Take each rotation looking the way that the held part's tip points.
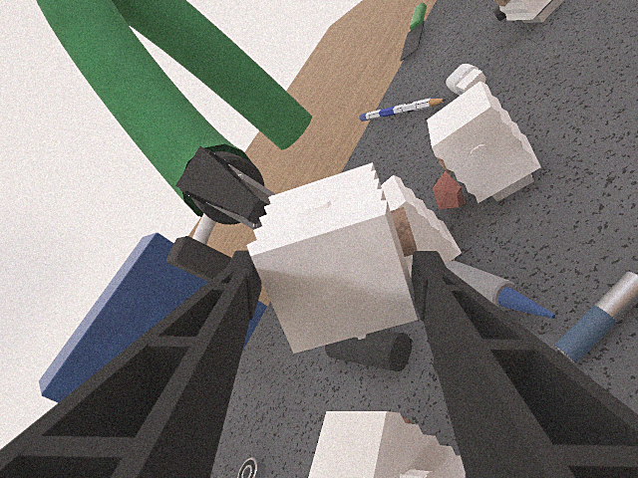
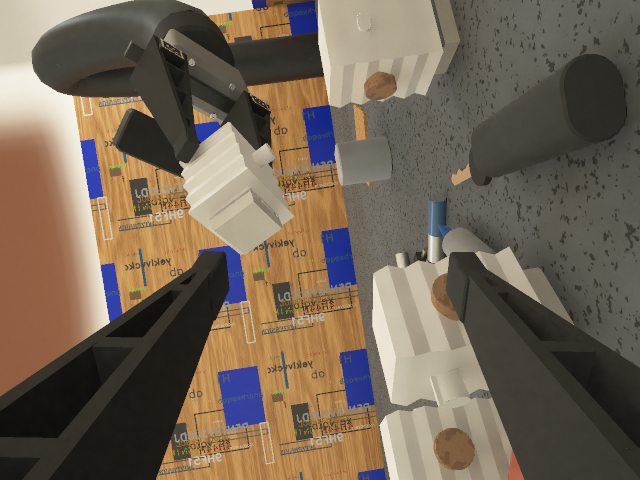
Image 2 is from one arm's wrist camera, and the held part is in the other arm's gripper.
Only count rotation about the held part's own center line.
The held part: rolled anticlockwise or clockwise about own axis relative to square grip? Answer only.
Anticlockwise
